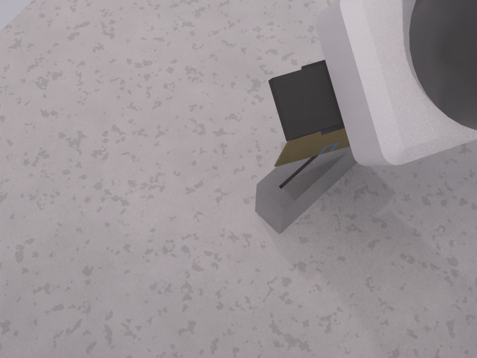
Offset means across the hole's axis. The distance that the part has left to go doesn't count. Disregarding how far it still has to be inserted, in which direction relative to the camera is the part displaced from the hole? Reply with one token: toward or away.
toward

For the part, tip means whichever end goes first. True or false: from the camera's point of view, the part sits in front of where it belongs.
True

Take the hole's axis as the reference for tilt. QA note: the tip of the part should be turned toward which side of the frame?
Right

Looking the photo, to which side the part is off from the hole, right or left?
Right

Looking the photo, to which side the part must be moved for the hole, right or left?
Left

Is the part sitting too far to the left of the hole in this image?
No

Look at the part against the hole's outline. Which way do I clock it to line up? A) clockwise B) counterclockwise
B

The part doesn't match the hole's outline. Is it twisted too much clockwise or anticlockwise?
clockwise

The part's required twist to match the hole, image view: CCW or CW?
CCW
